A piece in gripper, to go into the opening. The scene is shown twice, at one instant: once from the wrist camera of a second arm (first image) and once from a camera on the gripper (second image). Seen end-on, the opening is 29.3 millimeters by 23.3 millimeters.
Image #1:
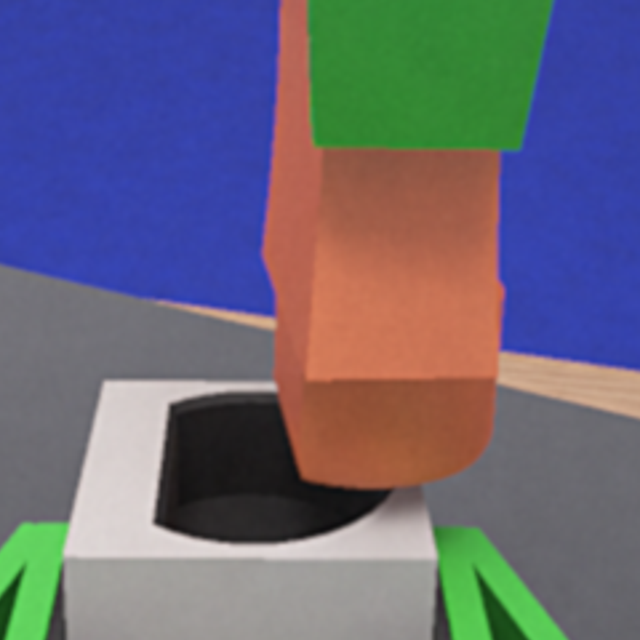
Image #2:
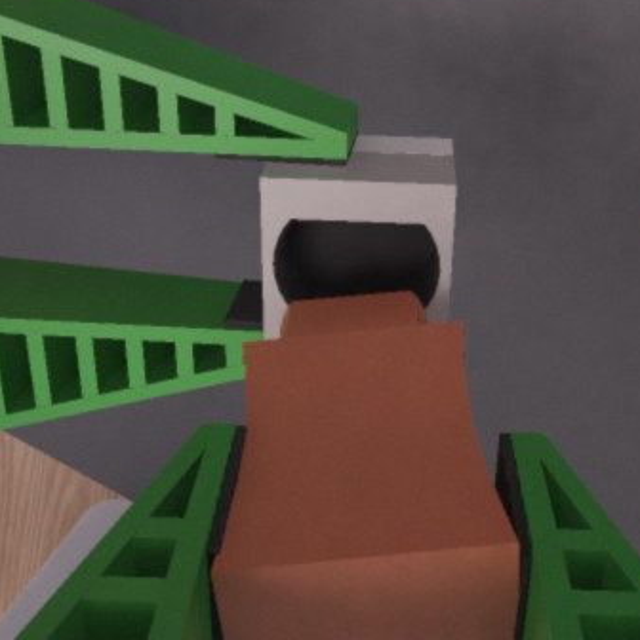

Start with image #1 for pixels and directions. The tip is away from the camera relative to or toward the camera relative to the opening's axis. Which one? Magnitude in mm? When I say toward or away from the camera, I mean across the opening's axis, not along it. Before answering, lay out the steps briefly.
Image #1: tip at (359, 430), opening at (251, 459)
Image #2: tip at (354, 330), opening at (356, 267)
Let g be the gap along the axis, d the offset away from image #1's camera, and s the offset to the right in image #1
s ≈ 11.3 mm
In image #1 it looks 3.2 mm out along the axis: 0.86 g + 0.51 d - 0.02 s = 3.2
In image #2 it looks 1.0 mm across the axis (right is positive): 1.0 d + 0.04 s = 1.0
Solving: g = 3.7 mm, d = 0.5 mm
=> 0.5 mm away
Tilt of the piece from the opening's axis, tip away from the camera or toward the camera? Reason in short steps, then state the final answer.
If it were straight, the piece would be seen about 60° from end-on
It's seen about 66° from end-on
Its tail end leans 66 - 60 = 6° away from the camera, so its tip points toward the camera
=> Toward
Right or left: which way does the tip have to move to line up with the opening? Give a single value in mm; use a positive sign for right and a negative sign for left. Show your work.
Tip at (359, 430), opening at (251, 459)
Gap along the axis ≈ 3.7 mm
Pushed straight in, it lands at (357, 460)
Its miss has a component of 106.1 px right
Scale that way ≈ 9.38 px/mm
Offset = 106.1 / 9.38 = 11.3 mm
=> -11.3
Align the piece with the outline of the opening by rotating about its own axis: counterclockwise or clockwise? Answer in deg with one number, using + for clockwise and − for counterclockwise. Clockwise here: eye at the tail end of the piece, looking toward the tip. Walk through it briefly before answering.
Across its tip, its midline runs from (262, 432) to (454, 428)
Matched to the opening, that would run from (261, 428) to (456, 432)
So it's rolled about 6° counterclockwise
=> 6
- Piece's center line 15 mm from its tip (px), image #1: (366, 295)
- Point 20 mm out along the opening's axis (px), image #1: (253, 287)
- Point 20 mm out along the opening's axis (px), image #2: (349, 325)
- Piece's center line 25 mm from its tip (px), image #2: (359, 415)
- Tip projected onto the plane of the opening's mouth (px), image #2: (355, 320)
